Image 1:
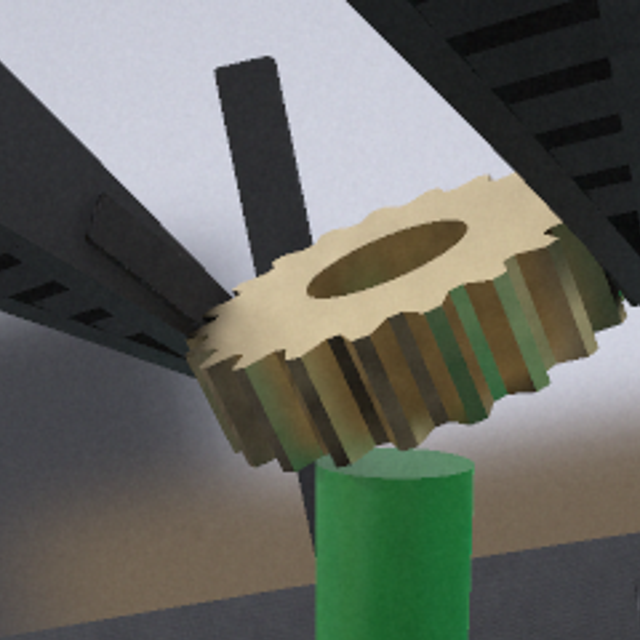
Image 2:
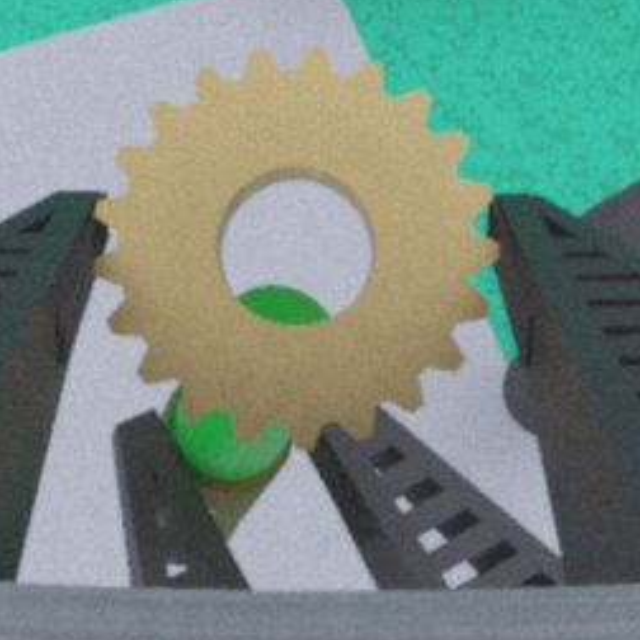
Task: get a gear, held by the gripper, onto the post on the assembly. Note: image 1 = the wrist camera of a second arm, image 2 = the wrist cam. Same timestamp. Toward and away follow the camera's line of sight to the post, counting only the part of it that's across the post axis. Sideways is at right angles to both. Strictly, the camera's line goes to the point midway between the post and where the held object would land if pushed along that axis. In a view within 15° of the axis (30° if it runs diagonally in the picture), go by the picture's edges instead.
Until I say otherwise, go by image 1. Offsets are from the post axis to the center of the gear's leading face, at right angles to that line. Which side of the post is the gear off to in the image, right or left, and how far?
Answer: Right, 2.2 mm
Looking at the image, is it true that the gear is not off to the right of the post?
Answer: No
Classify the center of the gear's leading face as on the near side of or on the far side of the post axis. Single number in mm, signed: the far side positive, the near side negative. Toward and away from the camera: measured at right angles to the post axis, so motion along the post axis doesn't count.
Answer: 4.4
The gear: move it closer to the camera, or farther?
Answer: Closer
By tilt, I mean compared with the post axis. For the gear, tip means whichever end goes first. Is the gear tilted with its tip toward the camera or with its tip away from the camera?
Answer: It's tilted 14° with its tip away from the camera.
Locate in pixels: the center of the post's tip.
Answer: (395, 462)
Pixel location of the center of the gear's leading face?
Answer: (428, 354)
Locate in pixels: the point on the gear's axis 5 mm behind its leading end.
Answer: (401, 293)
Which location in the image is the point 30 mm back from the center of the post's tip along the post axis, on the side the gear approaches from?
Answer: (403, 31)
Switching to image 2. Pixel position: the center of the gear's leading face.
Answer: (296, 254)
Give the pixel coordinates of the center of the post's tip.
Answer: (279, 343)
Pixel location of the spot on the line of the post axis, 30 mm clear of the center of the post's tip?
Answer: (385, 164)
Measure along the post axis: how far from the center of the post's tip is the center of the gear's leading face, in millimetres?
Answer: 7.1 mm
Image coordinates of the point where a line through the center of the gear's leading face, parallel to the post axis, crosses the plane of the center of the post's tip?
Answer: (276, 291)
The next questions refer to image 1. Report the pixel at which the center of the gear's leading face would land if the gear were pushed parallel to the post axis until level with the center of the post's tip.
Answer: (426, 451)
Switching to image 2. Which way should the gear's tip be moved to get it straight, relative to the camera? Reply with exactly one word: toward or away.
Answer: toward
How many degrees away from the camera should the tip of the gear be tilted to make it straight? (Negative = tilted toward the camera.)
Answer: -27°
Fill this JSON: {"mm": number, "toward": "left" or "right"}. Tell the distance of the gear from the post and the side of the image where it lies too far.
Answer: {"mm": 2.4, "toward": "left"}
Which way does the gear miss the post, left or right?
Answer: left
